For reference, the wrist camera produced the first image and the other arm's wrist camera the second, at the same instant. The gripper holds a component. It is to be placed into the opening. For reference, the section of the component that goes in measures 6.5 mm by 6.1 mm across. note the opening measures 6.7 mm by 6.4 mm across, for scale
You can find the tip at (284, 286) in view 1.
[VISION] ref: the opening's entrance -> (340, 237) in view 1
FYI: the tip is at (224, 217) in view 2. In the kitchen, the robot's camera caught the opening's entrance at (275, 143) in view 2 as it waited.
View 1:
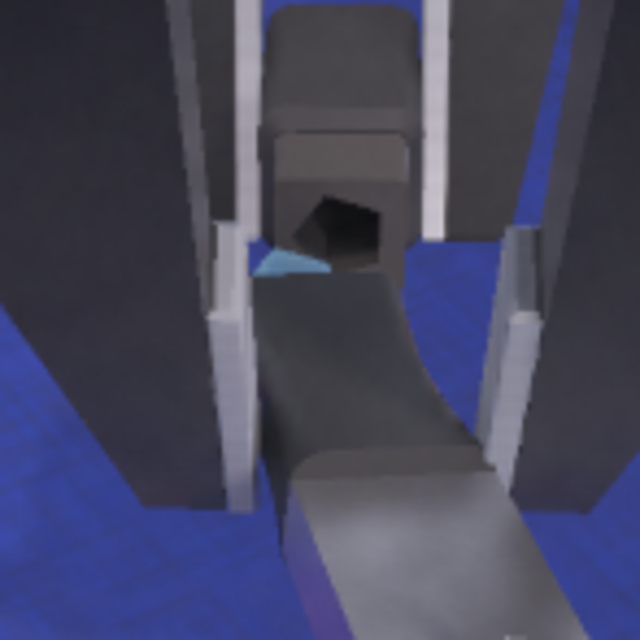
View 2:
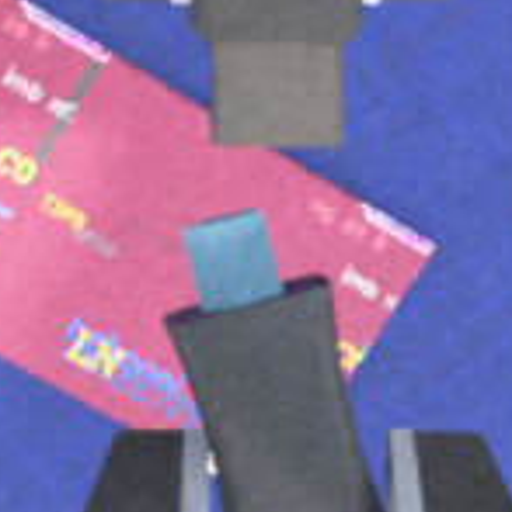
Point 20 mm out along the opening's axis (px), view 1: (338, 387)
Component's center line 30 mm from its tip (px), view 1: (400, 535)
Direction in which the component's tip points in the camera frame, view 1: [-0.24, -0.61, 0.76]
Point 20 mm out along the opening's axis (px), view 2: (274, 407)
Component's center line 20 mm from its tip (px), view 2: (290, 471)
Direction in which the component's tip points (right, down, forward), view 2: [-0.25, -0.97, -0.02]
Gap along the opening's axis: 6 mm
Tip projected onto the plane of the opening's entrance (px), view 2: (224, 142)
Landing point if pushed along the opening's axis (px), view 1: (287, 247)

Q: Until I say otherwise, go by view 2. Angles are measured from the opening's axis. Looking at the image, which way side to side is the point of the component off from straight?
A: Left

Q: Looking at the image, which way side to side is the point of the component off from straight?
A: Left

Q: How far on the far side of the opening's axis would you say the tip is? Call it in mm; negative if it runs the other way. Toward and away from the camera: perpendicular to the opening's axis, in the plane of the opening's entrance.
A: 1

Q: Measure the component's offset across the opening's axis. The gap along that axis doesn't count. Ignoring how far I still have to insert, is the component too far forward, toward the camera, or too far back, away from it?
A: It's too far back.

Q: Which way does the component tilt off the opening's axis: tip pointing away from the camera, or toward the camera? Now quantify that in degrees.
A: 0 degrees

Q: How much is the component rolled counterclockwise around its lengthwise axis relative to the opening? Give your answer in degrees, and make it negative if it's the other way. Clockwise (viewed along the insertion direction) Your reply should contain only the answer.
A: -6
